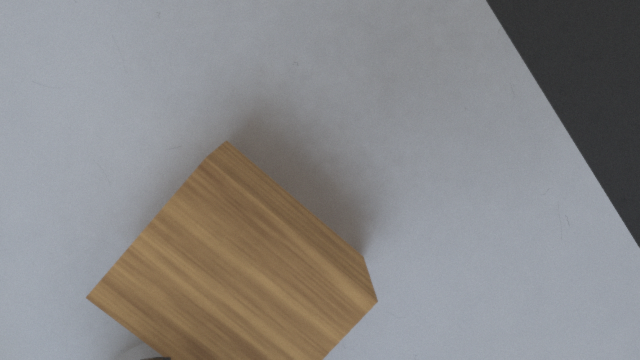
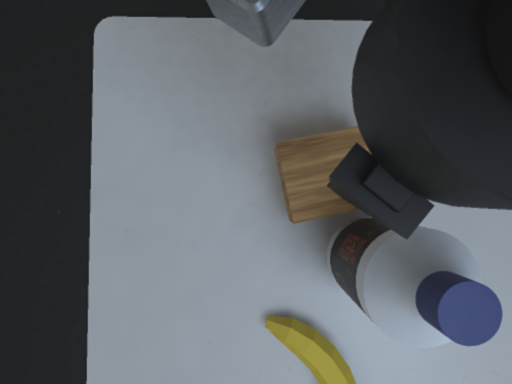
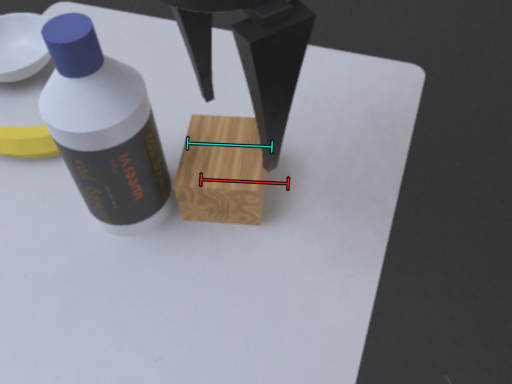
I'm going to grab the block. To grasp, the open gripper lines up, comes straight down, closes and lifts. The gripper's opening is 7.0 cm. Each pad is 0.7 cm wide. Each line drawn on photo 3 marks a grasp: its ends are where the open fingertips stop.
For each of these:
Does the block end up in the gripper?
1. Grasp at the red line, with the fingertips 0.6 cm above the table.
No
